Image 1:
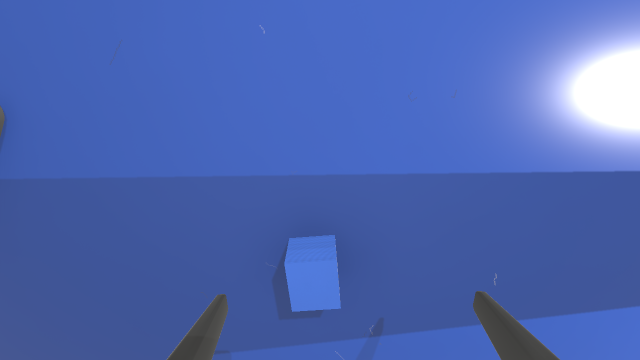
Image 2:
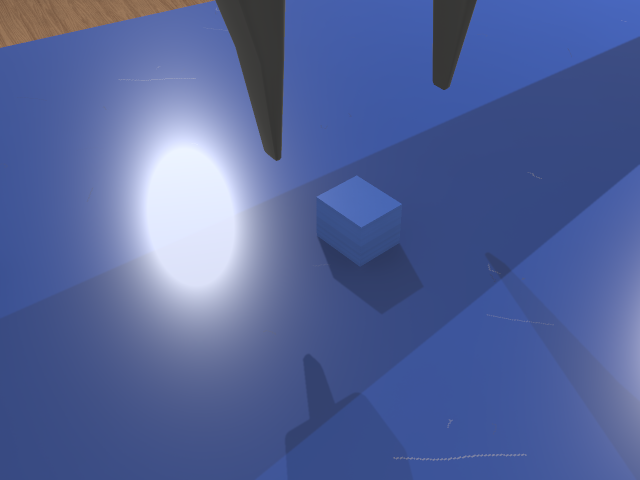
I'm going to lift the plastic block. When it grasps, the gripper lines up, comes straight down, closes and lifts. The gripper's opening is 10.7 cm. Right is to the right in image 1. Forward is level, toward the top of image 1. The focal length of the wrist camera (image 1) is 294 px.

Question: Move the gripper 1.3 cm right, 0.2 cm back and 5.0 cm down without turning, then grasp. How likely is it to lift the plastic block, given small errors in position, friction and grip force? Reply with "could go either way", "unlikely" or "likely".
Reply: unlikely

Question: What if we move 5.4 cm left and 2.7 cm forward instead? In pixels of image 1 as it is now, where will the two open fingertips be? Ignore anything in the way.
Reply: [88, 248] and [351, 244]
